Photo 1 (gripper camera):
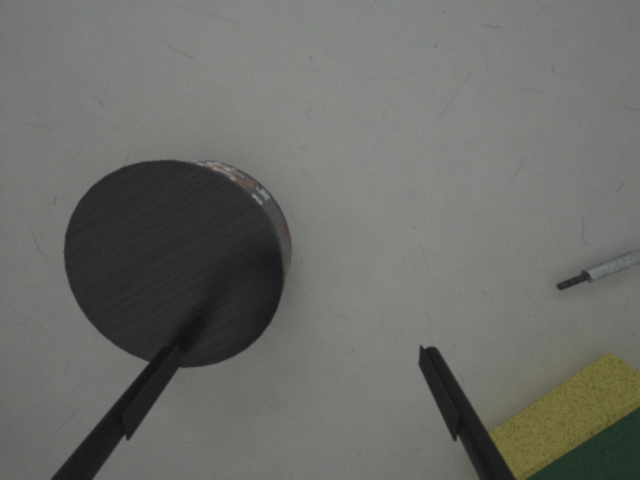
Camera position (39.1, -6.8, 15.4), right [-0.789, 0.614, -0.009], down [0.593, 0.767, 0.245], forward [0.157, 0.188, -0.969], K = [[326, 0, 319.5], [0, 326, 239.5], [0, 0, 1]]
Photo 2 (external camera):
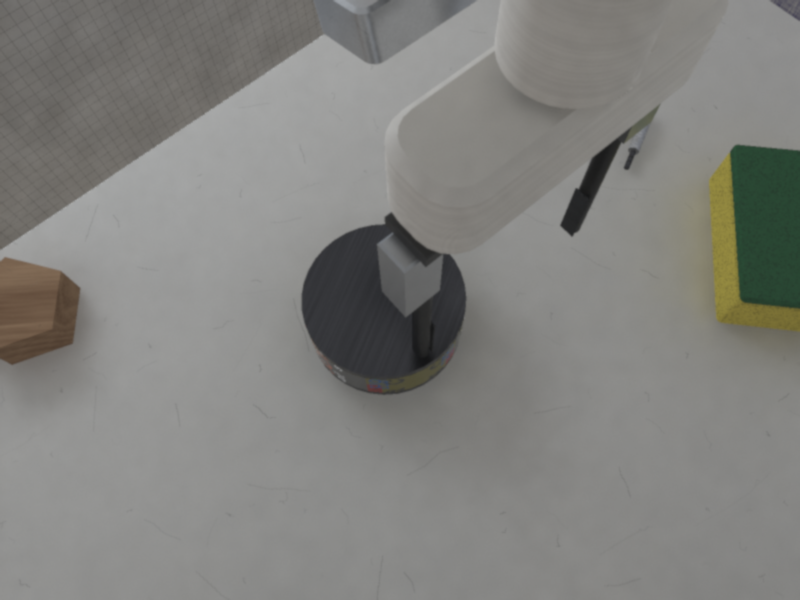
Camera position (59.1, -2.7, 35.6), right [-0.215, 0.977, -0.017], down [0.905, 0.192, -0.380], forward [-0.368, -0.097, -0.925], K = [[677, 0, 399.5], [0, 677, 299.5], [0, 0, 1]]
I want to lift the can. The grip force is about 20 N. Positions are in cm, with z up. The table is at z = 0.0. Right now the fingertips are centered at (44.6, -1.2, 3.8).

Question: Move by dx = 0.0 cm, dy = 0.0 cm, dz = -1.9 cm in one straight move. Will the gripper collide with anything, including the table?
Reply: Yes.

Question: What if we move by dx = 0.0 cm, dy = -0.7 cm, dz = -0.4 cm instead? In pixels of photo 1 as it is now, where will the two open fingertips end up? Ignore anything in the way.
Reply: (171, 337) and (406, 337)

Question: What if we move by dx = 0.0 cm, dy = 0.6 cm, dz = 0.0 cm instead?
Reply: (190, 365) and (427, 365)
